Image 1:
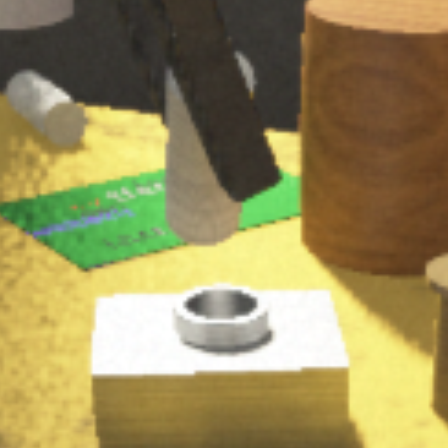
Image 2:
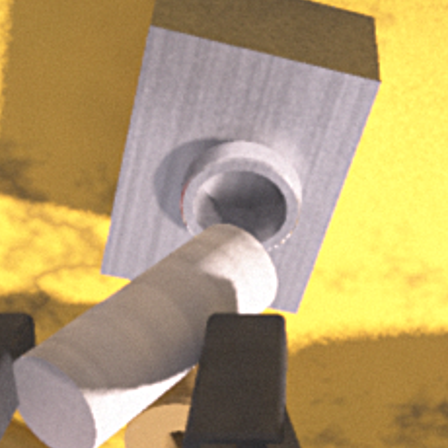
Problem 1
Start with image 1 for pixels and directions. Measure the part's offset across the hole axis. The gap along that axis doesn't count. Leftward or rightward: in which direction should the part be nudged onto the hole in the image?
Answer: Rightward

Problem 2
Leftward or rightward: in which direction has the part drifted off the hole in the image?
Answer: Leftward

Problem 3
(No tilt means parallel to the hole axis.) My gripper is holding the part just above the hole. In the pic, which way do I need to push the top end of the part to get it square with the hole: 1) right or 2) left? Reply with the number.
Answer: 2

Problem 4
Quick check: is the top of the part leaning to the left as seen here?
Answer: No.

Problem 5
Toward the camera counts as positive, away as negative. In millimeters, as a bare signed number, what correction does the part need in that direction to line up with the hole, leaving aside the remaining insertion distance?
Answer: -0.8

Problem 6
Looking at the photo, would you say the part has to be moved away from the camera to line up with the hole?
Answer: Yes

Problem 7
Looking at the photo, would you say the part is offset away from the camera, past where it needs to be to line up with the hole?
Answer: No

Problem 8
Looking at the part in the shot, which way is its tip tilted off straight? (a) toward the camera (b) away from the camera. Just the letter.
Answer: b

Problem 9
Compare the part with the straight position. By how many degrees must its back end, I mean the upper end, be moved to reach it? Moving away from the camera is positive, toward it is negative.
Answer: +33.6°

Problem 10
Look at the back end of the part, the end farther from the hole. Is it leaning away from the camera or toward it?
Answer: Toward it
